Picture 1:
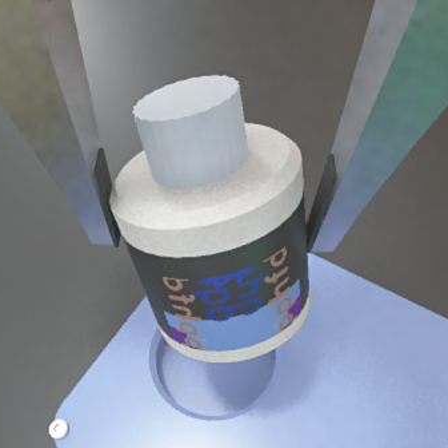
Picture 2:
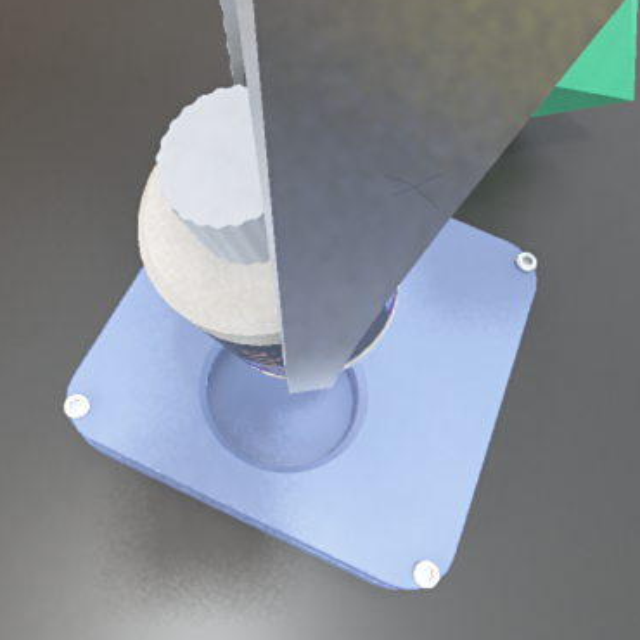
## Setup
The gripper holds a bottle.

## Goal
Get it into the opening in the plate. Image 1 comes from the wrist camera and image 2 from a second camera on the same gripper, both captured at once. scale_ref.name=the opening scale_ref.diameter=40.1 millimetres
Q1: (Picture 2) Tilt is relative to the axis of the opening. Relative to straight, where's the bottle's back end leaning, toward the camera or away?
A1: It's leaning toward the camera.
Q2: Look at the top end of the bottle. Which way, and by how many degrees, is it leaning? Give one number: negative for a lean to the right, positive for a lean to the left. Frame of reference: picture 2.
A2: +15°
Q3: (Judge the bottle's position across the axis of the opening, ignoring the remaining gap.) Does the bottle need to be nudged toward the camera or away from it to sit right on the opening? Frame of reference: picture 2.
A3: Toward it
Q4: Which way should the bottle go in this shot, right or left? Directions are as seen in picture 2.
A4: It should go right.
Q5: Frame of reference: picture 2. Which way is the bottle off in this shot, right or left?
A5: It's off to the left.
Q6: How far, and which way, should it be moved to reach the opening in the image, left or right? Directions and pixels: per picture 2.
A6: 3 mm right
